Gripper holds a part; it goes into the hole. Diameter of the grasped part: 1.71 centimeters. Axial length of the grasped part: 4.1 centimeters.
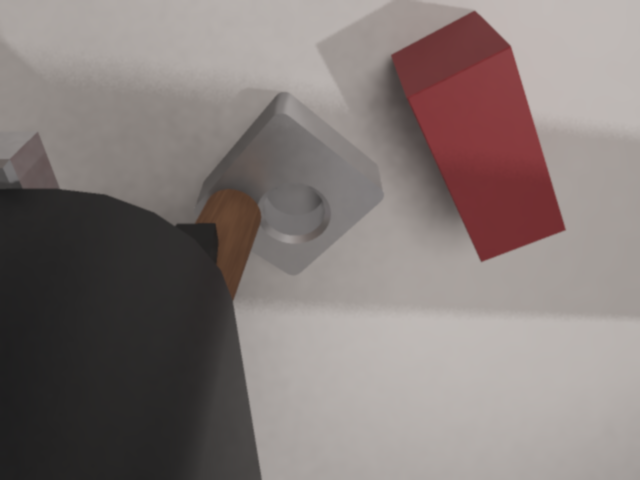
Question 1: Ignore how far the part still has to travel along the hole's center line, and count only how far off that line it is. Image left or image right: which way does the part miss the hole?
Image left
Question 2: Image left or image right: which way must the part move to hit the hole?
Image right
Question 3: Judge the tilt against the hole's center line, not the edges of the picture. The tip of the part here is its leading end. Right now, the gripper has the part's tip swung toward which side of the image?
Right
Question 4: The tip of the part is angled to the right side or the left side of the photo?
It is angled to the right side.
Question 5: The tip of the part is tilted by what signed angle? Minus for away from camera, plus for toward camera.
-3°
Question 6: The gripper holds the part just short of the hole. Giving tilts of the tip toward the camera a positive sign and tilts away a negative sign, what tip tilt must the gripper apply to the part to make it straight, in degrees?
+3°
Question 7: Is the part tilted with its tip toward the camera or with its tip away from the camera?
It's tilted 3° with its tip away from the camera.
